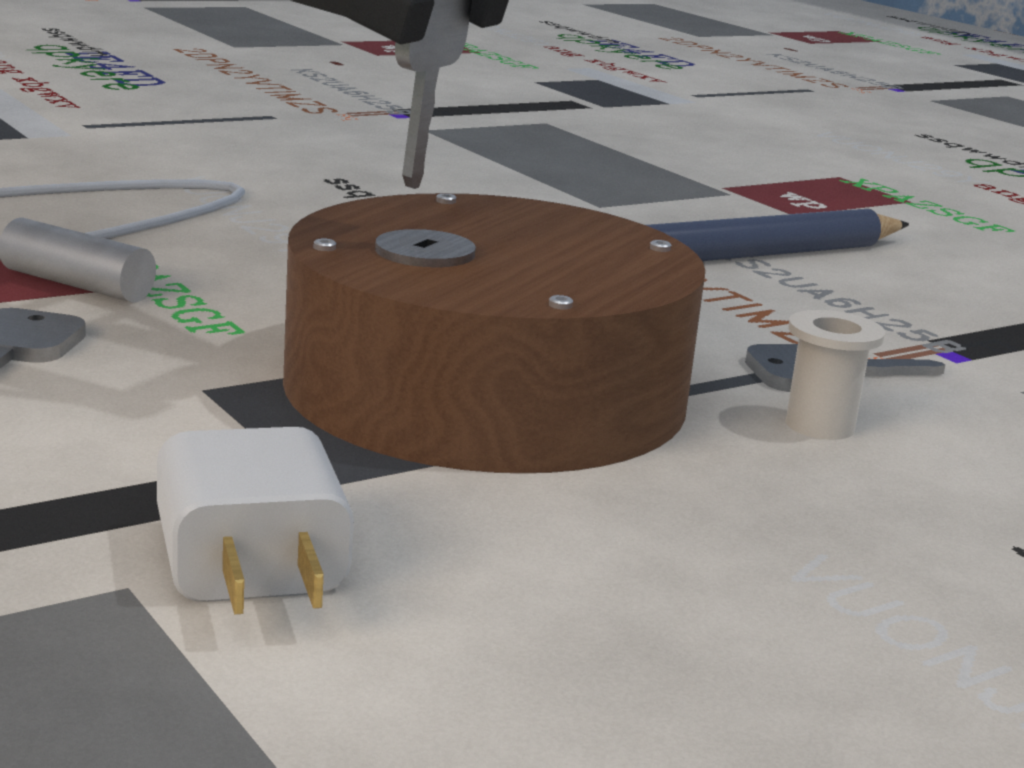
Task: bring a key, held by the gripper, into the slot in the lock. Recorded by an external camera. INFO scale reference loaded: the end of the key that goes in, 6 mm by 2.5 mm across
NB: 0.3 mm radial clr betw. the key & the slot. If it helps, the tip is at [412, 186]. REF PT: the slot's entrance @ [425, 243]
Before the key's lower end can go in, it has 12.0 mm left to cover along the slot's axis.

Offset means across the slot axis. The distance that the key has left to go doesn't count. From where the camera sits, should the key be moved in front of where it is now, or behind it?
in front
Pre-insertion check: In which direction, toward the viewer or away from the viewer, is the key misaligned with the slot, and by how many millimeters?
Away from the viewer, 2 mm
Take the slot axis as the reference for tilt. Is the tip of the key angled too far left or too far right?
Too far left
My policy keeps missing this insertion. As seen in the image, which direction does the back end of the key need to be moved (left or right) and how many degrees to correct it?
Left, 4 degrees
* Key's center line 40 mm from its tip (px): [436, 5]
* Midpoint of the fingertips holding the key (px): [459, 14]
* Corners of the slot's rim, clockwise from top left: [412, 245], [427, 239], [439, 241], [424, 248]
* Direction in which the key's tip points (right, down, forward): [-0.16, 0.91, 0.40]
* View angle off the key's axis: 73°
